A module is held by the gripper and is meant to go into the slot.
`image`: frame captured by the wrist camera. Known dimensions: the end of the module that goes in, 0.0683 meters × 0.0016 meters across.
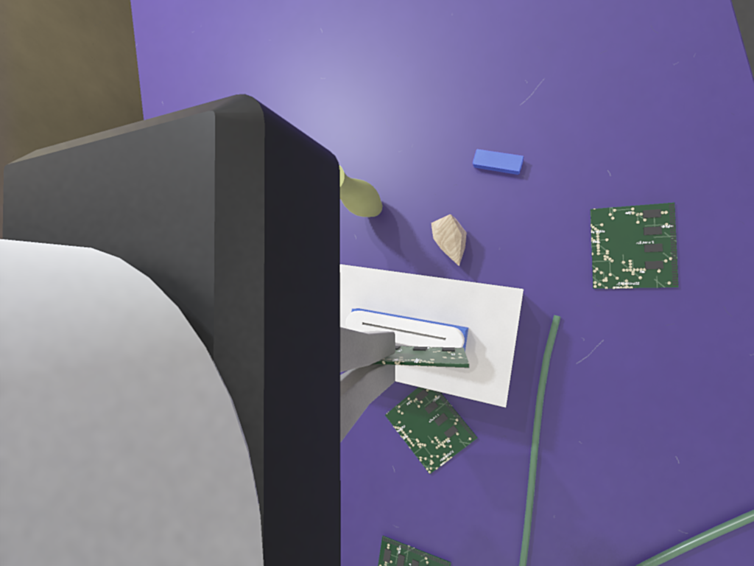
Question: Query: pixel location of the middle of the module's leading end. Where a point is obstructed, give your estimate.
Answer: [400, 347]

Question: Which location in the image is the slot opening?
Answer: [402, 331]

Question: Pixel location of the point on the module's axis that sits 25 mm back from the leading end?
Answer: [393, 352]

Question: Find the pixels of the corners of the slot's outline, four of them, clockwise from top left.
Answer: [363, 322], [445, 337], [444, 340], [362, 325]

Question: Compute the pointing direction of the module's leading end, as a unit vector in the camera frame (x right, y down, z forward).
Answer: [0.19, 0.07, 0.98]

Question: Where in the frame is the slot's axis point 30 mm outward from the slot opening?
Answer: [391, 334]

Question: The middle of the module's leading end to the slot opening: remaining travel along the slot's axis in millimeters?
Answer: Unclear from this far: roughly 77 to 106 mm. A closer look would help.

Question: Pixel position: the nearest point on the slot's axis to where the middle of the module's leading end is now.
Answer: [365, 343]

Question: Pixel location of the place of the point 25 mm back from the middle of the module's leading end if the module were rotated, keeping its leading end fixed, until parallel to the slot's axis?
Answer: [387, 353]

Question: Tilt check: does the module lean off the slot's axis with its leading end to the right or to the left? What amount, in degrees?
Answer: 8° left

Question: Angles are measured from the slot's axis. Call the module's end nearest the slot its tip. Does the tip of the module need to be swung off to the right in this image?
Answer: Yes.

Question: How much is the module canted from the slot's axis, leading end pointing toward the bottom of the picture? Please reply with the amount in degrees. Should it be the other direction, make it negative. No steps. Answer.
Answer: 2

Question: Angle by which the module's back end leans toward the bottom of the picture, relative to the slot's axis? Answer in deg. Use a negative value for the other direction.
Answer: -2

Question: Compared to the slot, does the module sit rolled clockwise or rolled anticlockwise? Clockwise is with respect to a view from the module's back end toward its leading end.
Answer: anticlockwise
